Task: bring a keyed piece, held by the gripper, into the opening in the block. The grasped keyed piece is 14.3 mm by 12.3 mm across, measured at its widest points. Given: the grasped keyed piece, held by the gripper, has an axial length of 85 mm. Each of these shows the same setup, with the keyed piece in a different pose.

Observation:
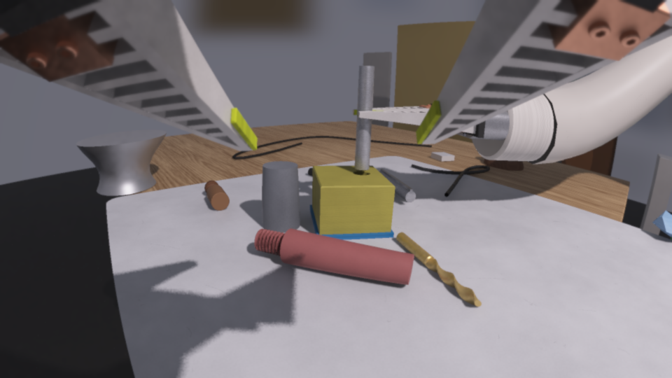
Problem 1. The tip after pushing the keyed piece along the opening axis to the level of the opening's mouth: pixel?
(361, 173)
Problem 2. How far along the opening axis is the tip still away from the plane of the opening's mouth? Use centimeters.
0.4 cm

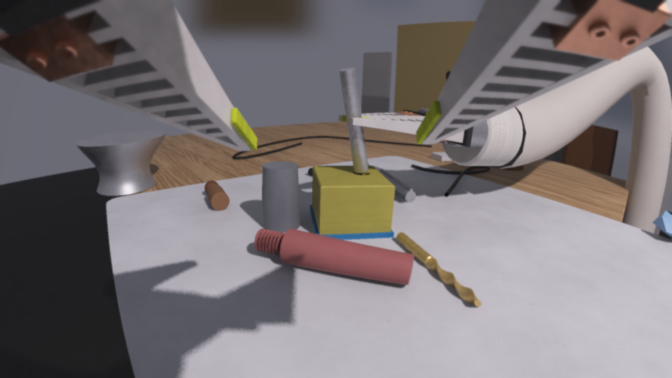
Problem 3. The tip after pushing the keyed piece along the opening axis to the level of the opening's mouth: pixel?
(361, 173)
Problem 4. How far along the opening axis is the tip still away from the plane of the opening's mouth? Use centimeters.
0.3 cm

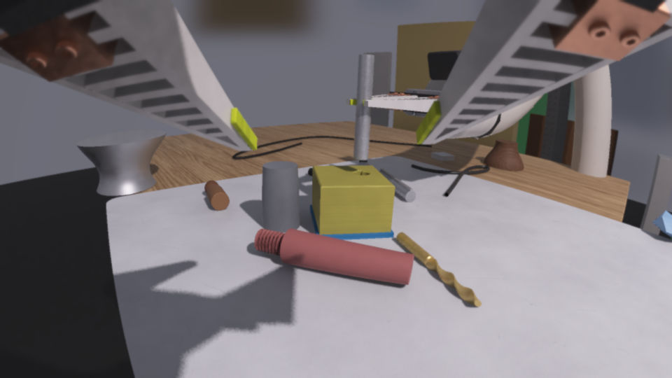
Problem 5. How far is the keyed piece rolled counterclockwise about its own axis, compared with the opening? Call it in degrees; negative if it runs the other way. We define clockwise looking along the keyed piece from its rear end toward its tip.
9
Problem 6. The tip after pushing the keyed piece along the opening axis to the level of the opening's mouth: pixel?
(359, 173)
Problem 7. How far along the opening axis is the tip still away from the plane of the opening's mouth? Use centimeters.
1.3 cm

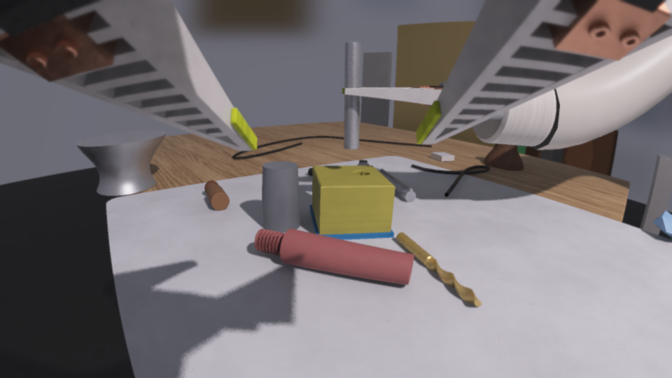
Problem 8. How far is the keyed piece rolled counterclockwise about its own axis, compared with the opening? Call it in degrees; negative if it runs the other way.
-5
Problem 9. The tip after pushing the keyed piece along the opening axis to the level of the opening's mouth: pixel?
(350, 173)
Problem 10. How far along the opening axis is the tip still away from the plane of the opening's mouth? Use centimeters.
2.2 cm
